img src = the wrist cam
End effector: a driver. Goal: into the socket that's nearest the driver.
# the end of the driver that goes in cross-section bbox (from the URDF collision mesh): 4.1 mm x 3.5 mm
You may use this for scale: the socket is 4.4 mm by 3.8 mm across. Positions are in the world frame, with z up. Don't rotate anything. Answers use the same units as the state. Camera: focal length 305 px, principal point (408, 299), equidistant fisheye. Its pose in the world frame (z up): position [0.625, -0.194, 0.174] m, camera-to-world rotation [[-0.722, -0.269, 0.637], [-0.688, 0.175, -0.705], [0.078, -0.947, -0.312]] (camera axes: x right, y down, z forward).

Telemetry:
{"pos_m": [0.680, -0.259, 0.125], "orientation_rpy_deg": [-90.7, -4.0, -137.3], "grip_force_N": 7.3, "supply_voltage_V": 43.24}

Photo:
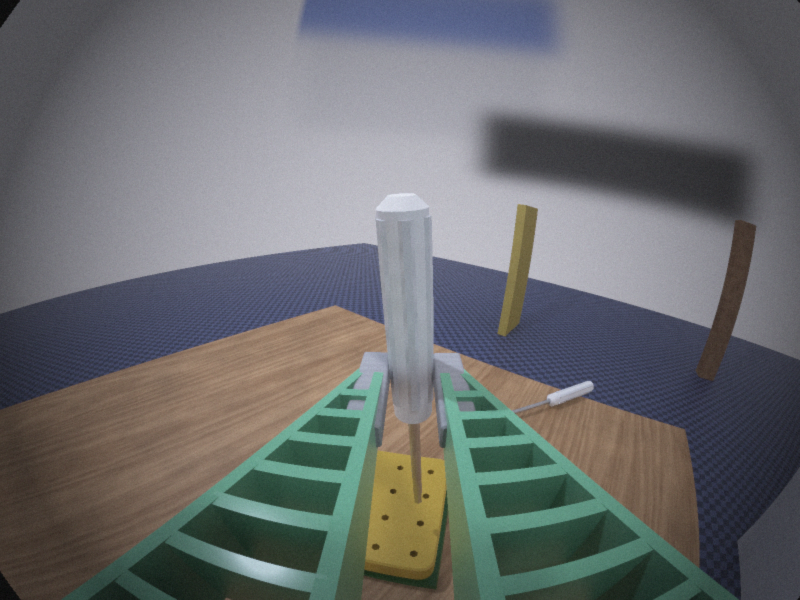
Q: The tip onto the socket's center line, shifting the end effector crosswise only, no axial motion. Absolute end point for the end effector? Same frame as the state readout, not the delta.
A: [0.678, -0.259, 0.125]
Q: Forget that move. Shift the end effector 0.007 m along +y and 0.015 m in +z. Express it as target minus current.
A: [0.000, 0.007, 0.015]
